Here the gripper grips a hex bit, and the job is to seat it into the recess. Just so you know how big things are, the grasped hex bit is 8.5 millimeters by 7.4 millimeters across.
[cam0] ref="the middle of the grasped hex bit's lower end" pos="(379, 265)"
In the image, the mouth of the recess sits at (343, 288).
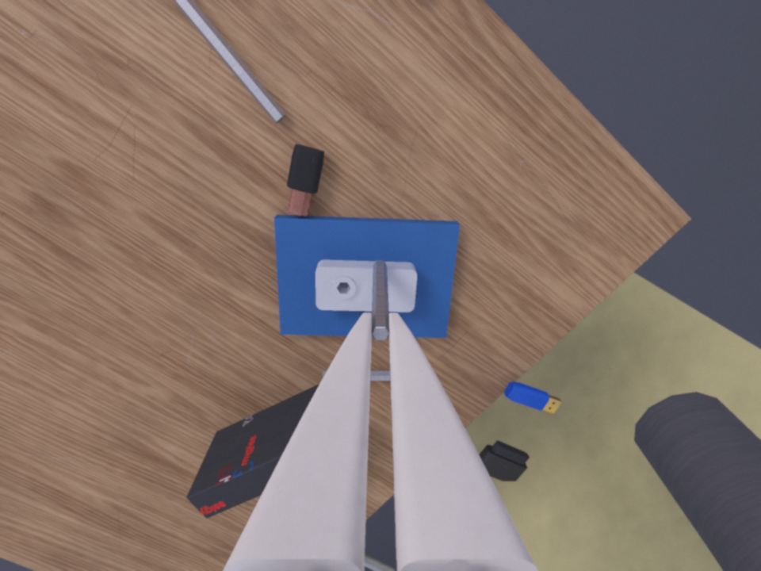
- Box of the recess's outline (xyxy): [337, 282, 350, 293]
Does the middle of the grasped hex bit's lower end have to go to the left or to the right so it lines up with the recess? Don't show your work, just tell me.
Left
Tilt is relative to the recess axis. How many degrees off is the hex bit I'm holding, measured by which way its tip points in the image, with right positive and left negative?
2°
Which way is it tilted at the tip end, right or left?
right
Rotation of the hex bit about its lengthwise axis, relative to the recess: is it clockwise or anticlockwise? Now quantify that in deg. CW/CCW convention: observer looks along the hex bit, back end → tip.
3° anticlockwise
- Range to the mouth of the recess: 26.1 cm
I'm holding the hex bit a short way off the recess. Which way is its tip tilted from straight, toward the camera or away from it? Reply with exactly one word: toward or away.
toward
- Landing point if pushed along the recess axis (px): (379, 265)
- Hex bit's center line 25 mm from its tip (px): (380, 283)
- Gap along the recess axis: 0.4 mm
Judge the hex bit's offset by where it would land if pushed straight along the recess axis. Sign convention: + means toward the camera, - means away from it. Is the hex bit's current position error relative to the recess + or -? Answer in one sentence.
The error is +.
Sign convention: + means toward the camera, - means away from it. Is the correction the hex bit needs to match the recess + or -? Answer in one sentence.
The correction is -.
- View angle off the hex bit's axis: 24°
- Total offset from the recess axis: 27.0 mm
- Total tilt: 4°
